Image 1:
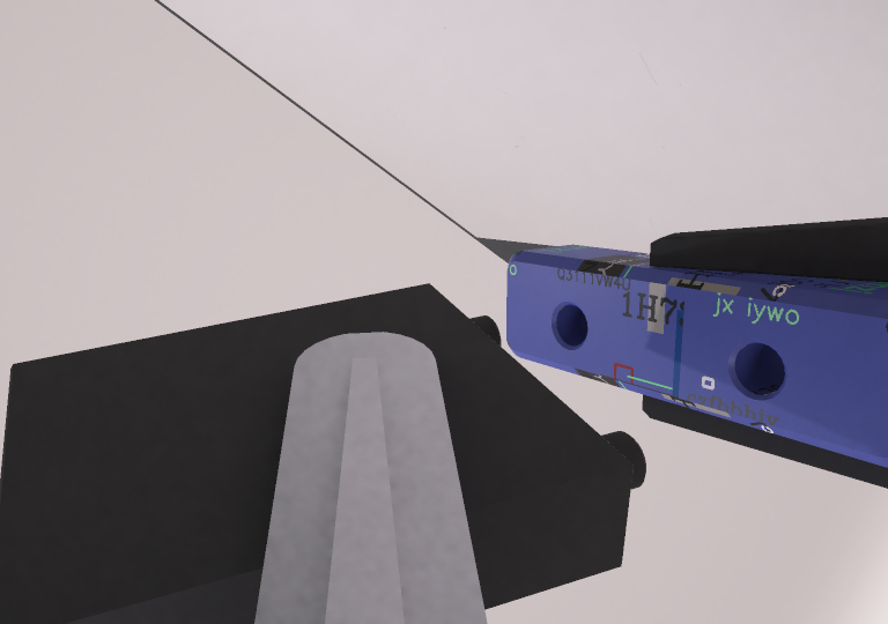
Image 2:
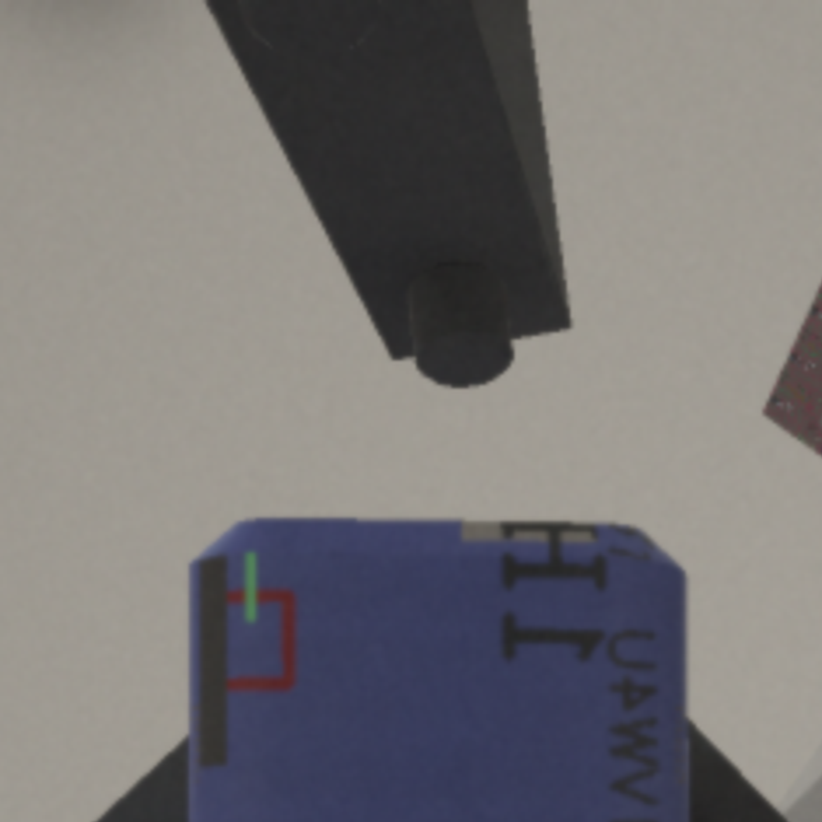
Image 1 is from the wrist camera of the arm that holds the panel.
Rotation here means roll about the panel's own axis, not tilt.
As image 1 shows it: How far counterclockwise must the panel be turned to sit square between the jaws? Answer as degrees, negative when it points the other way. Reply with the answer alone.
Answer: 0.0
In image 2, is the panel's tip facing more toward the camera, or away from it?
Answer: toward
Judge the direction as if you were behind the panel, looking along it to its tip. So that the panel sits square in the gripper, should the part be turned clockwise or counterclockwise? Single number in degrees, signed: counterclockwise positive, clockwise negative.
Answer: 0.0
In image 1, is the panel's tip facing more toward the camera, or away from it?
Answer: away
